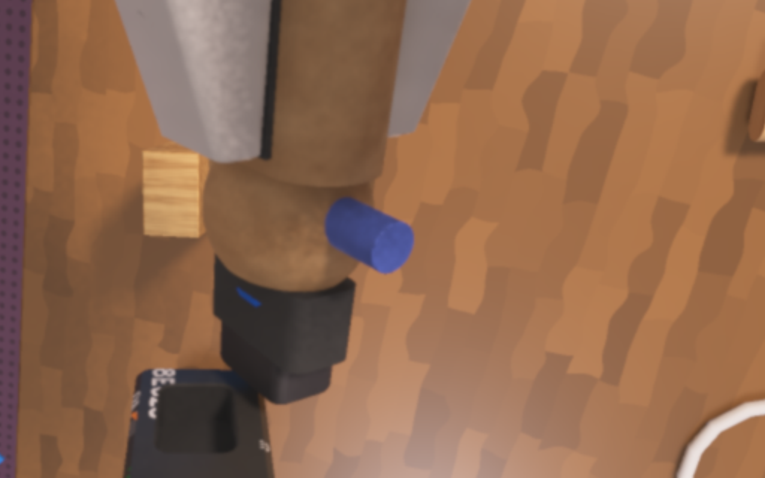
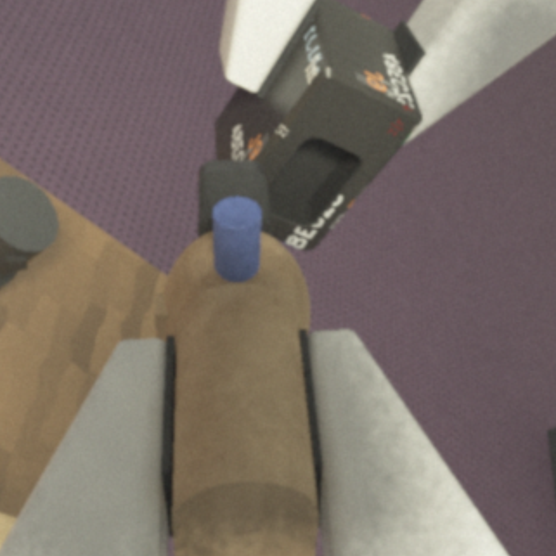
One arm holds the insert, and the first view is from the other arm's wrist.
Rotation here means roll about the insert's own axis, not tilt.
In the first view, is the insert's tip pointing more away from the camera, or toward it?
away
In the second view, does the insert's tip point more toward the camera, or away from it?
away
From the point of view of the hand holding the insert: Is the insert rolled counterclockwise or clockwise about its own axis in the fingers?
clockwise
